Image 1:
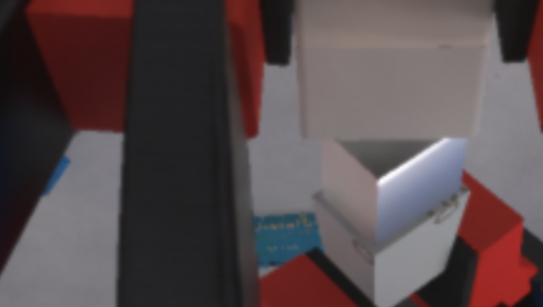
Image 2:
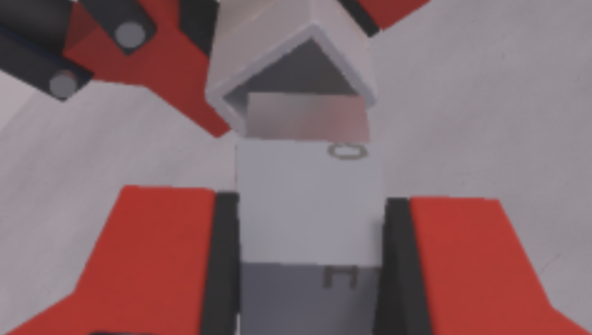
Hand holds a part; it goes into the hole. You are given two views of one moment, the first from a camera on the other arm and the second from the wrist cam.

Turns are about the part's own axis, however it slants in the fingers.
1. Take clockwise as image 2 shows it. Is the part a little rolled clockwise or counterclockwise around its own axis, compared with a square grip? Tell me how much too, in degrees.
0°

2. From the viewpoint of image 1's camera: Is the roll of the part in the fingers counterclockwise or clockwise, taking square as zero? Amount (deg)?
0°

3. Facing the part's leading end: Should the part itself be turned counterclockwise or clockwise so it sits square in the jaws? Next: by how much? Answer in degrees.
0°
